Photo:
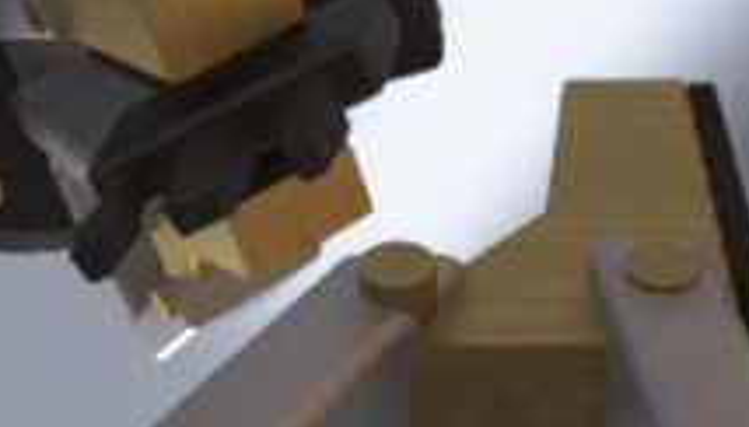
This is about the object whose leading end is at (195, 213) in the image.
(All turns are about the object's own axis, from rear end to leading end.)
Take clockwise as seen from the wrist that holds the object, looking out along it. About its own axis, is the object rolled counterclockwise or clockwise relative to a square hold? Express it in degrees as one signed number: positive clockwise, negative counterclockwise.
14
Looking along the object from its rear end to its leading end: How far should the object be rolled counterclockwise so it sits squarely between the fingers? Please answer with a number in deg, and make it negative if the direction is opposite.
14
